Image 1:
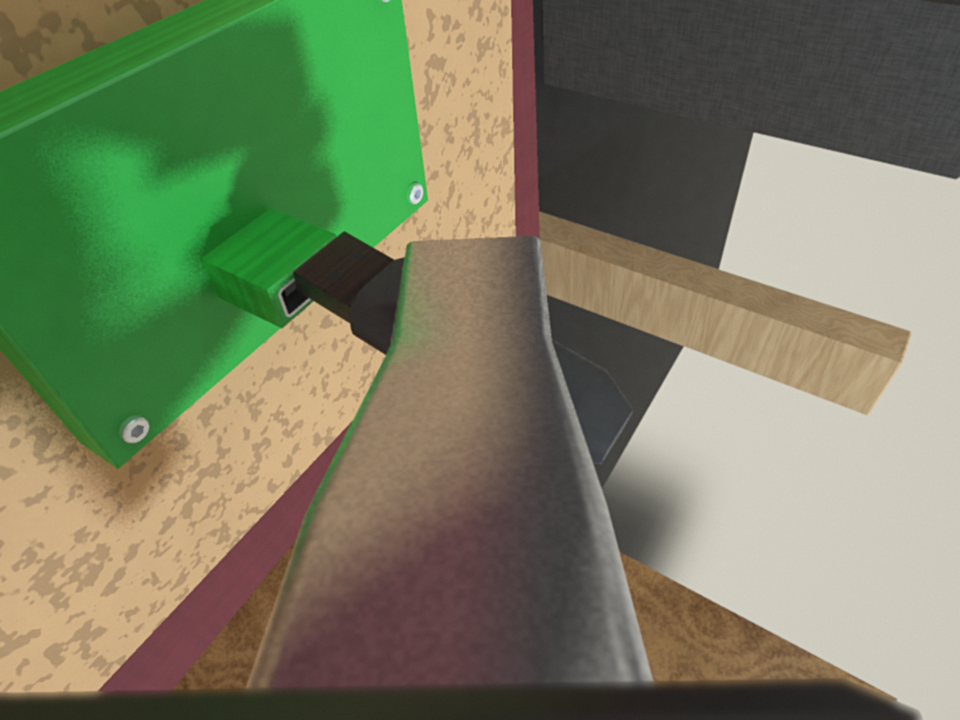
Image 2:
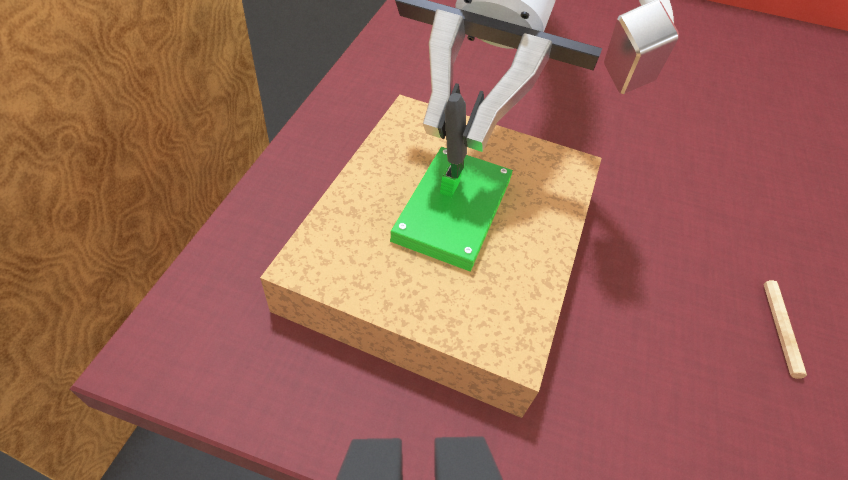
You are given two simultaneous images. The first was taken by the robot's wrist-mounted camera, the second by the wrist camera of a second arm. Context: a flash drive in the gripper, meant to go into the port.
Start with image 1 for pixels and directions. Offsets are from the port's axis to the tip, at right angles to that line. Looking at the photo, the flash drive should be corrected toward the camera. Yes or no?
No

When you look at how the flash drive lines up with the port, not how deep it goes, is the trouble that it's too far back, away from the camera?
No

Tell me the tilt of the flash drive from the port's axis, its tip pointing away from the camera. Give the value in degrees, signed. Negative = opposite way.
-8

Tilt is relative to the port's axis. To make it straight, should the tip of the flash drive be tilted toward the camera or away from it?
The tip should be tilted 8° away from the camera.

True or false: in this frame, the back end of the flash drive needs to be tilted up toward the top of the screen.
True

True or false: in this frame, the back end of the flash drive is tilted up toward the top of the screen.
False
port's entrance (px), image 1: (311, 281)
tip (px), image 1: (320, 259)
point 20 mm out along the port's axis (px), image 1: (407, 324)
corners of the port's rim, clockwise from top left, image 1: (279, 292), (333, 248), (339, 271), (288, 315)
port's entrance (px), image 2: (452, 170)
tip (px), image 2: (457, 172)
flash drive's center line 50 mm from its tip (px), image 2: (455, 103)
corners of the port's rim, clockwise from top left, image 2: (452, 163), (459, 165), (453, 177), (445, 175)
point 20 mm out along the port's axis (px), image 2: (456, 146)
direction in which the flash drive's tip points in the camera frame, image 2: [0.08, 0.69, 0.72]
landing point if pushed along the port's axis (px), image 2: (457, 174)
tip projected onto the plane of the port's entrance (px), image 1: (313, 256)
